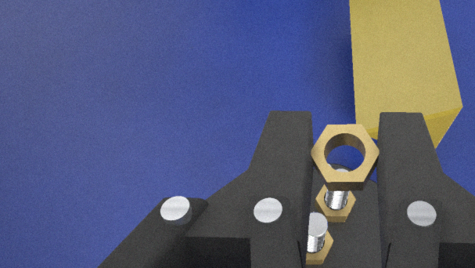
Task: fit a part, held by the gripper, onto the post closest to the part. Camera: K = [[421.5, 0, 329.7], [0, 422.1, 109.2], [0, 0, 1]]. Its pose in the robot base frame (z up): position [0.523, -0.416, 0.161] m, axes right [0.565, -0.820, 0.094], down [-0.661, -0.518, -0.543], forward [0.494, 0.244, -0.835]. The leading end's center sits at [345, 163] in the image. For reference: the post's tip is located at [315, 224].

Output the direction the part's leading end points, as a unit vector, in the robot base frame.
[0.16, -0.06, -0.98]
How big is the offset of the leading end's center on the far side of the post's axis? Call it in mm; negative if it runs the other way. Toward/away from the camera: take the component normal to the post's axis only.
0.9
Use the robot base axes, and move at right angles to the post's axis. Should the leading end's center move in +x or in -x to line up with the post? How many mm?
-x, 2.2 mm
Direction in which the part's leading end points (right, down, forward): [0.05, 0.46, 0.89]
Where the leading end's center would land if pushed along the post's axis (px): [328, 224]
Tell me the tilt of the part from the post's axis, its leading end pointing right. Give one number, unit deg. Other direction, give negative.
6.7
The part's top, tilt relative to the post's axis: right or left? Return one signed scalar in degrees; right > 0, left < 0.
-6.7
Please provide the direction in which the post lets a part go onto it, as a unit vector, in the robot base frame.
[0.00, 0.00, -1.00]
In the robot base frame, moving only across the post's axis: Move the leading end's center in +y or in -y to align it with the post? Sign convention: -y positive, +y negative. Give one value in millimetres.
-3.1
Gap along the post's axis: 42.9 mm
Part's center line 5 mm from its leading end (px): [344, 155]
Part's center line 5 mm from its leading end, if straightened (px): [348, 153]
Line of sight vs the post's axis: 18.2°
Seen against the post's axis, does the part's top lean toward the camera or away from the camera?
Toward
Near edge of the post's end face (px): [312, 236]
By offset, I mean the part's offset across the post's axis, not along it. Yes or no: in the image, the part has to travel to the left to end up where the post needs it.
Yes
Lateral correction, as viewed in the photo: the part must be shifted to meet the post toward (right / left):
Left
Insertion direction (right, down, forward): [-0.09, 0.54, 0.83]
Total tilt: 10.0°
